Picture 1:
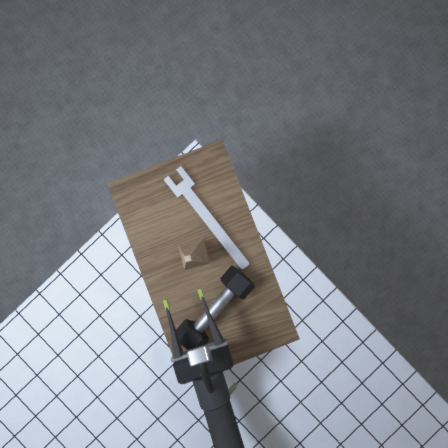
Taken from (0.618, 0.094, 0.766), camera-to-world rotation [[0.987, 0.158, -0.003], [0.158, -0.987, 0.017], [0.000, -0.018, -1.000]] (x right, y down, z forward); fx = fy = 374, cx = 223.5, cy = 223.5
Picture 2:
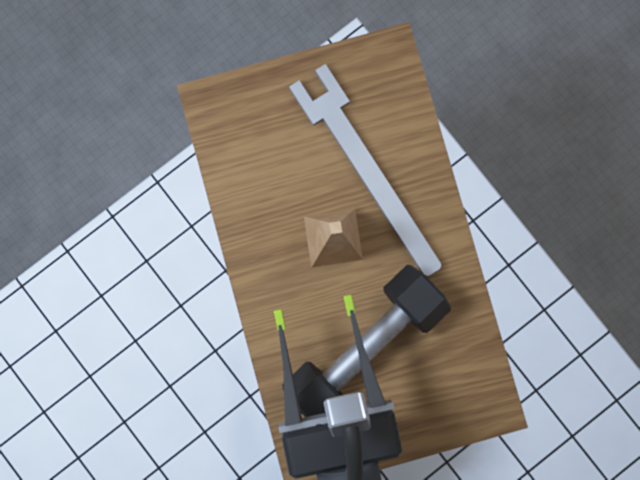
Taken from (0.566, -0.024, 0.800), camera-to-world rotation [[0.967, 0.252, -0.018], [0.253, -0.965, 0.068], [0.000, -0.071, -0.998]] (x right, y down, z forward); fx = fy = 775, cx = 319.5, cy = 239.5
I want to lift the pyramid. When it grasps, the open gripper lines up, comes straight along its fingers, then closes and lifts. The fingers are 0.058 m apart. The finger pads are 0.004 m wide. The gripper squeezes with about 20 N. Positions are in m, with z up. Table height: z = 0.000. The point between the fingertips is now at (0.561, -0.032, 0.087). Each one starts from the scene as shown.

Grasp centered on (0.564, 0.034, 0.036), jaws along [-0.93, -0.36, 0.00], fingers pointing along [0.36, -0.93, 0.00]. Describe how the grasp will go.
The body of the gripper hits the wrench on the way in.

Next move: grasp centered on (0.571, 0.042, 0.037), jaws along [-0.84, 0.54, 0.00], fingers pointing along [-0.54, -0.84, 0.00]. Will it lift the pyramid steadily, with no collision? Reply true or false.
false

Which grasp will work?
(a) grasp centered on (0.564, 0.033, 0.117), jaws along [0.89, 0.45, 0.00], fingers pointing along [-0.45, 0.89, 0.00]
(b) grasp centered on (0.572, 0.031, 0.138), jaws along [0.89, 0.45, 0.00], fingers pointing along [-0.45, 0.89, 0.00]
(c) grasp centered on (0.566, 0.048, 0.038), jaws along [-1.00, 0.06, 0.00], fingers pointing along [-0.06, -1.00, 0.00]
(a)

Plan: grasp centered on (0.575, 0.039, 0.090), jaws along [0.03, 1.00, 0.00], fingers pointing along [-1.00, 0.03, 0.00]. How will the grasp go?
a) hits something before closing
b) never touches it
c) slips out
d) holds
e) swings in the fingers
c

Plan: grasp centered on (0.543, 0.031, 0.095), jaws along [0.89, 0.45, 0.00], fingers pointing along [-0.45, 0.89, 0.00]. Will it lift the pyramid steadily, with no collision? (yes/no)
no

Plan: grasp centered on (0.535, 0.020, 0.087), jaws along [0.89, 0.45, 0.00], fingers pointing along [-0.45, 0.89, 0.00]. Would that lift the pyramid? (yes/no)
no
